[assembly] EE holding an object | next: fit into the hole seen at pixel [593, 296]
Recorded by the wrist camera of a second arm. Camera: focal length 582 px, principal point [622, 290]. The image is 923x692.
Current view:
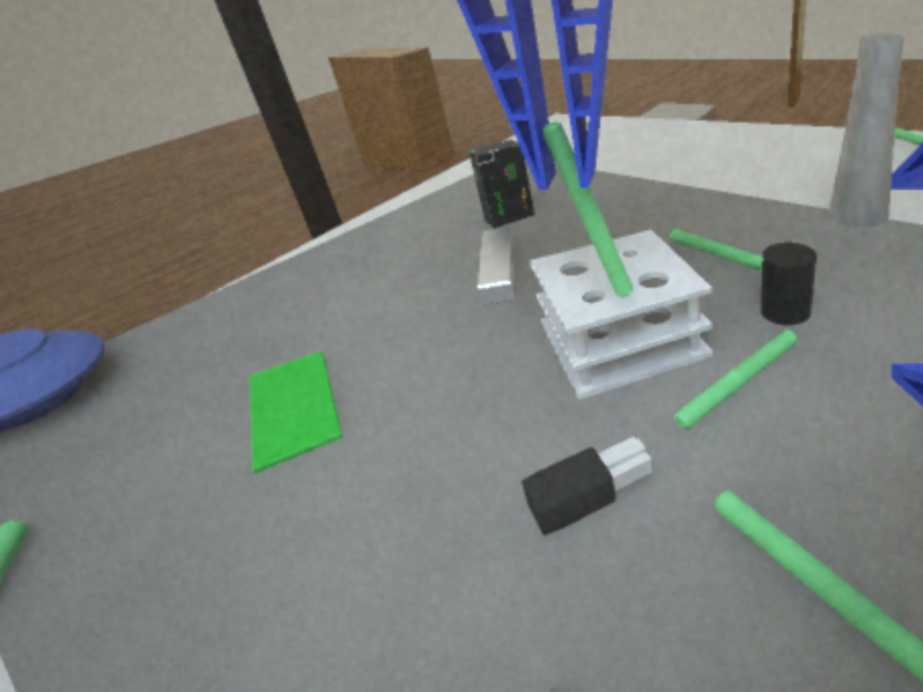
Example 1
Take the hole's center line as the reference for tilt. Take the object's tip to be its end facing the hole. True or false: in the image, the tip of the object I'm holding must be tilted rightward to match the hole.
False
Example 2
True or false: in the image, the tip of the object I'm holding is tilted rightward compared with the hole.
True
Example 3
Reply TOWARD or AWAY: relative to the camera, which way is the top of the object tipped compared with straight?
AWAY
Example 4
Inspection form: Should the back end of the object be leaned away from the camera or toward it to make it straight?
The back end should be leaned 6° toward the camera.
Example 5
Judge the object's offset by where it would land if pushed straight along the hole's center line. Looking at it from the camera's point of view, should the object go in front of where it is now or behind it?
behind
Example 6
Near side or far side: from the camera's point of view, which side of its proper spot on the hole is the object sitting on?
Near side
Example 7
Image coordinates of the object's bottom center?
[625, 293]
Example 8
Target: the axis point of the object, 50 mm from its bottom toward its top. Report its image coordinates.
[573, 177]
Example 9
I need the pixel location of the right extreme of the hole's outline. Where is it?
[605, 295]
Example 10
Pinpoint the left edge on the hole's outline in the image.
[582, 297]
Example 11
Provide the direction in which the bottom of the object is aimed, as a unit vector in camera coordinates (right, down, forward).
[0.37, 0.82, 0.43]
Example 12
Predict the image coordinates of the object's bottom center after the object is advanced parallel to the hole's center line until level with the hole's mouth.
[626, 298]
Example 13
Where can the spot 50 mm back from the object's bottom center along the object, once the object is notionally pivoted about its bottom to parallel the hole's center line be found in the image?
[613, 171]
